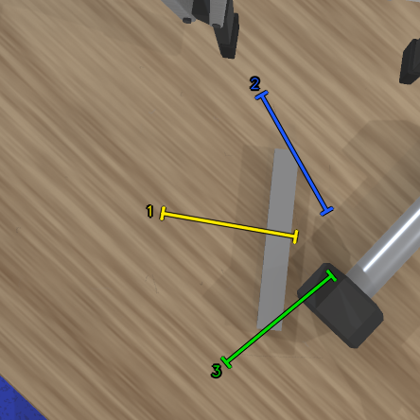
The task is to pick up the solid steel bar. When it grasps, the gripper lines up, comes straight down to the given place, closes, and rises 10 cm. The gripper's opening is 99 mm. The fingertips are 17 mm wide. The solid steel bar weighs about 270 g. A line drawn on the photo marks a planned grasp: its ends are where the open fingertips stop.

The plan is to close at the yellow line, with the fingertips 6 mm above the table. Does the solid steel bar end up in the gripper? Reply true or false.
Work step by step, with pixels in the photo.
Open fingertips: [162, 213] and [295, 236]
Way in: clear.
The fingers overlap it by 10 mm from their tips.
Width at the pads: 17 mm
Once gripped, the pads press on it head-on.
Weight: about 270 g
Center of mass: [277, 239], 4 mm horizontally from the middle of where it's gripped
The pads can hold that.
Answer: true
